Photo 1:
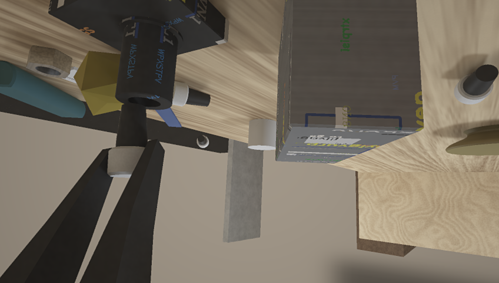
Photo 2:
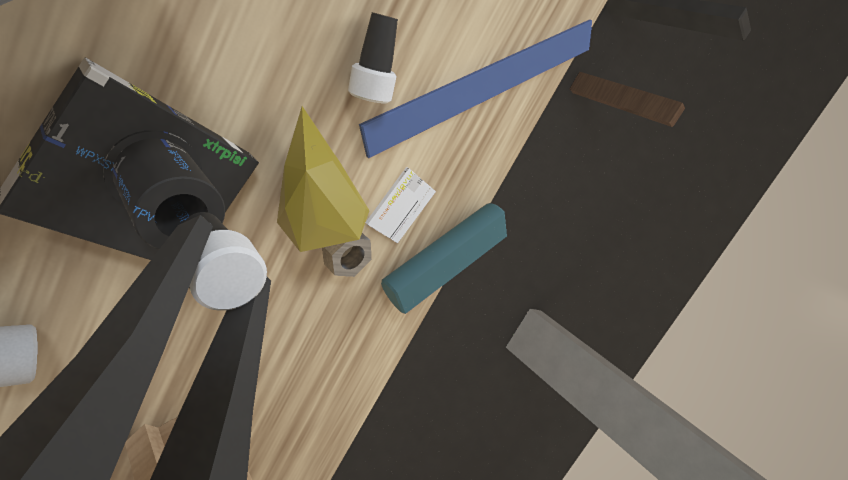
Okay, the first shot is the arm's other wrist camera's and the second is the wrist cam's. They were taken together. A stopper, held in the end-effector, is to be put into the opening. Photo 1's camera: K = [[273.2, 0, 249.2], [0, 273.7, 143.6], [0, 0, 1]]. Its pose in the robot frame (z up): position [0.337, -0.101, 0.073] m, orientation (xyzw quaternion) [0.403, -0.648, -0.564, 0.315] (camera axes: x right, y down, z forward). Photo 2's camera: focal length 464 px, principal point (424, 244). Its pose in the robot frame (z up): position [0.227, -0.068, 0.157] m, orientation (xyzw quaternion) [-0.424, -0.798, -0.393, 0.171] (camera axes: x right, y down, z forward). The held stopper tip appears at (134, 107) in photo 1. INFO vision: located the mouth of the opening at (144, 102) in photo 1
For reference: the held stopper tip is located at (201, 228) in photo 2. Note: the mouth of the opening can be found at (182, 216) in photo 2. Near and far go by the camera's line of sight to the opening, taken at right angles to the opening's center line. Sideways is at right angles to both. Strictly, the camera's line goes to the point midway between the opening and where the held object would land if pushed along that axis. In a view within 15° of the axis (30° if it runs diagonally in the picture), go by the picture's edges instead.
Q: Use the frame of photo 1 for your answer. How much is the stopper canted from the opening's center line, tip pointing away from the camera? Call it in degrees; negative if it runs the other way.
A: 3
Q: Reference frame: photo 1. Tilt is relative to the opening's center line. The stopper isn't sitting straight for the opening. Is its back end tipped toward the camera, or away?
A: Toward
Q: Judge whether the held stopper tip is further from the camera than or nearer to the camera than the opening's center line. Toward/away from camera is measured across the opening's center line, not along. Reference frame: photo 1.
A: further
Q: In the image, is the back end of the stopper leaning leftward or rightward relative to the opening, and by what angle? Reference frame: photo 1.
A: Rightward, 4°
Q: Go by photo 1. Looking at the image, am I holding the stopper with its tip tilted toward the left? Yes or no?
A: Yes
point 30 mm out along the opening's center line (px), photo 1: (135, 176)
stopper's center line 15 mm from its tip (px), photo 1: (132, 142)
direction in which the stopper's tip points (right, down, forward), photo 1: [-0.04, -0.98, 0.20]
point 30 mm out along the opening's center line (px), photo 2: (220, 277)
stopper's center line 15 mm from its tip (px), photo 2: (216, 254)
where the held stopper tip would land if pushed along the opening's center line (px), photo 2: (200, 225)
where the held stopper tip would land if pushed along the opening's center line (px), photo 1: (134, 103)
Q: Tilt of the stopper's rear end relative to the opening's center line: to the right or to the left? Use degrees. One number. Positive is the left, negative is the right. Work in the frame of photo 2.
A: 2
